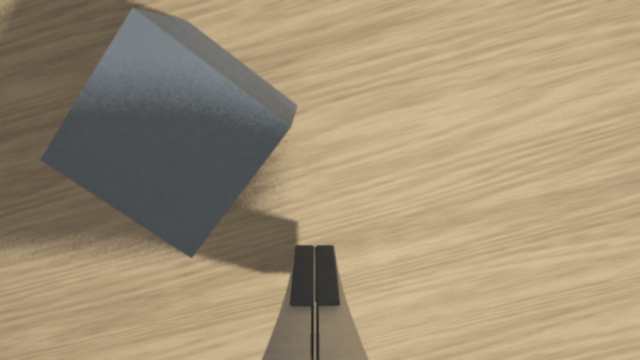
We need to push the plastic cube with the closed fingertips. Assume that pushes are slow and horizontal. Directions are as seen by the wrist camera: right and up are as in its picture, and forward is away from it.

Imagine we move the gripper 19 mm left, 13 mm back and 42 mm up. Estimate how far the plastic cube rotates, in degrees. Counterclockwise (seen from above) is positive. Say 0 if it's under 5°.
34

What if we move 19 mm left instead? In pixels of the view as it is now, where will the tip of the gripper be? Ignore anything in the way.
(248, 272)

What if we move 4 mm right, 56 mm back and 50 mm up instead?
(334, 20)

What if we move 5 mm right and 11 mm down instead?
(333, 309)

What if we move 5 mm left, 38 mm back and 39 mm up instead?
(288, 111)

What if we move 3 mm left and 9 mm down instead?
(302, 305)
